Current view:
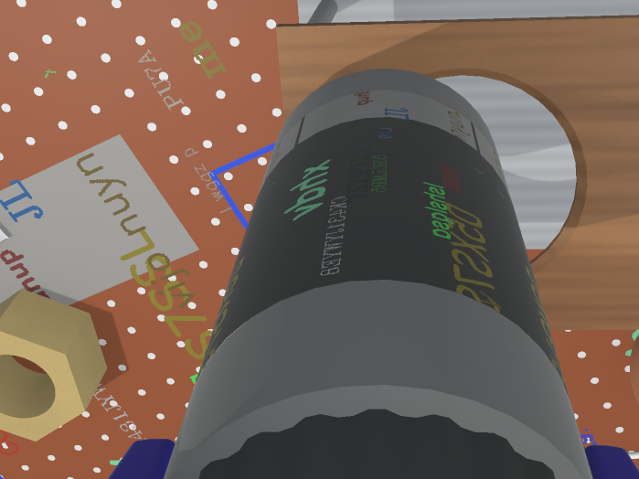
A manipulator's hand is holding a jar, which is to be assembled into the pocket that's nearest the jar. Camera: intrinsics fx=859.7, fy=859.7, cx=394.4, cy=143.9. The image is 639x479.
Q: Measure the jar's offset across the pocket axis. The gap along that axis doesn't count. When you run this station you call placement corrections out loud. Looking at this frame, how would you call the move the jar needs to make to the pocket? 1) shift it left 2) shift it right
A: 2

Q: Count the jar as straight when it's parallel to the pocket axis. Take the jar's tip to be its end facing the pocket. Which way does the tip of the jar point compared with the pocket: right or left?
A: Left

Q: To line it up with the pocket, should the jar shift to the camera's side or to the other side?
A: the other side
